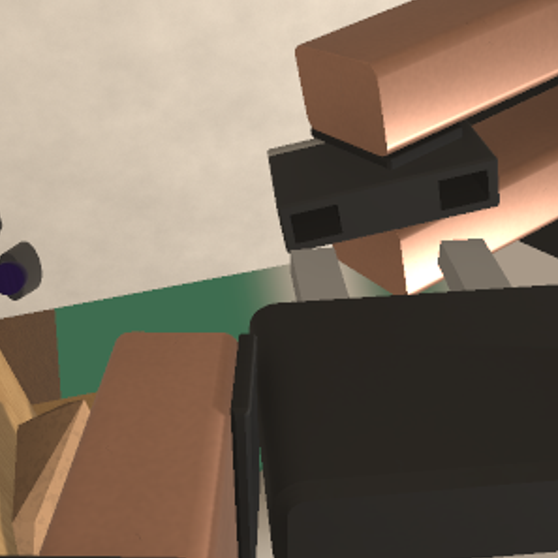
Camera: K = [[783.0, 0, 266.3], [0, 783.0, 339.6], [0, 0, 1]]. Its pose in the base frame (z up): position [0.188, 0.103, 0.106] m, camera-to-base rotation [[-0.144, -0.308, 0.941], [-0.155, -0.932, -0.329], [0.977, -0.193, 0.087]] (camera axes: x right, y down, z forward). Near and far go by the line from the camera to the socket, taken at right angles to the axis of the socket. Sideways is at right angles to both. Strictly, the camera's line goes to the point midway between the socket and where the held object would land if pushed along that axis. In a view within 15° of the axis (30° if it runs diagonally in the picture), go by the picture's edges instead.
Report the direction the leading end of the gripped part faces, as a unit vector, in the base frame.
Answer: [0.94, 0.33, 0.10]
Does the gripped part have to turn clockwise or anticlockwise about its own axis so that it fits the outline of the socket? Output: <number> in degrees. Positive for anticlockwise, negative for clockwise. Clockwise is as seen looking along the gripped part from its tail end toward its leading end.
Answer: 11
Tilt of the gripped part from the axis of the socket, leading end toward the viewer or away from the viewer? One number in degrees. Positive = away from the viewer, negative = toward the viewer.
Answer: -4
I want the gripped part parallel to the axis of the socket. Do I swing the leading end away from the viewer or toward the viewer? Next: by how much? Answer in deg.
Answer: Away, 4°
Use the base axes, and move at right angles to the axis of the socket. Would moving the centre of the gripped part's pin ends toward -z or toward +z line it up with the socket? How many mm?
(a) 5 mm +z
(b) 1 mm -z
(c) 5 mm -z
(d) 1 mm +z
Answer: d
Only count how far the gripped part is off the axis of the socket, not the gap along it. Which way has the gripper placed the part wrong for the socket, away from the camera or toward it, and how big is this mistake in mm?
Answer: Away from the camera, 5 mm.
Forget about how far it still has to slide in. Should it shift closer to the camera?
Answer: Yes
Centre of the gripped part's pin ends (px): x=385, y=253
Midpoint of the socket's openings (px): x=389, y=207
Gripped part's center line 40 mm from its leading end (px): x=464, y=452
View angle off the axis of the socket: 28°
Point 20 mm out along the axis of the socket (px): x=420, y=276
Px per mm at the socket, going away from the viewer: 6.0
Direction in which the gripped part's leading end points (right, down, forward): [-0.09, -0.62, 0.78]
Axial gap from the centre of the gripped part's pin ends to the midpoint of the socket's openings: 4 mm
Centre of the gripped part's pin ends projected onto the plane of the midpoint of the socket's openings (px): x=381, y=242
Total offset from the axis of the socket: 6 mm
